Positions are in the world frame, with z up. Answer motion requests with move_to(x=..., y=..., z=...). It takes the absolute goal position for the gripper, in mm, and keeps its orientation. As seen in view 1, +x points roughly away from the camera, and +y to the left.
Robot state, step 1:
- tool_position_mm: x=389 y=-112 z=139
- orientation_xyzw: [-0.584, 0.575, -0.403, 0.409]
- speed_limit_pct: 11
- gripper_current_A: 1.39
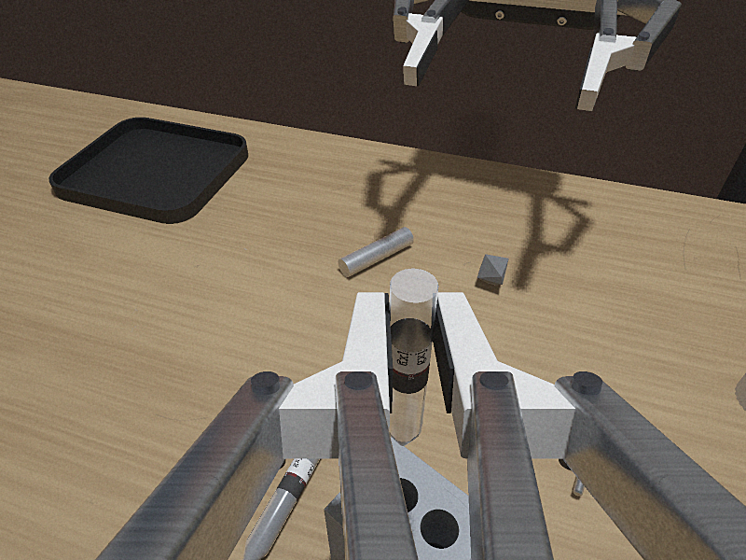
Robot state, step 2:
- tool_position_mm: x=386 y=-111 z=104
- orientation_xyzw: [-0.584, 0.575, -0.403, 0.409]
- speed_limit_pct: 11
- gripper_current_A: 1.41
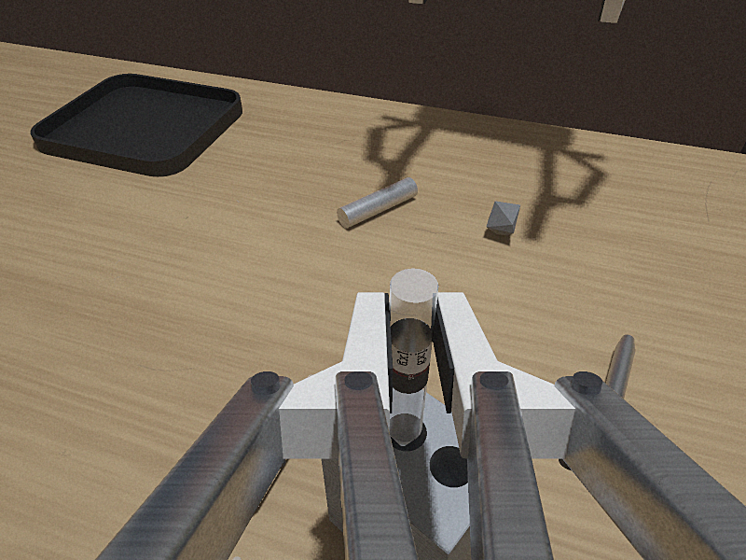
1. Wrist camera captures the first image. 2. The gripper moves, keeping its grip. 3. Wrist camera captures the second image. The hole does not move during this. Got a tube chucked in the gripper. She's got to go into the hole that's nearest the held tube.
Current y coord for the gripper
-111 mm
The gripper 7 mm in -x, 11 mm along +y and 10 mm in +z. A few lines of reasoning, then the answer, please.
Now at x=386 y=-111 z=104
Move by x=-7 y=11 z=10
x: 386 - 7 = 379
y: -111 + 11 = -100
z: 104 + 10 = 114
Final answer: move_to(x=379, y=-100, z=114)
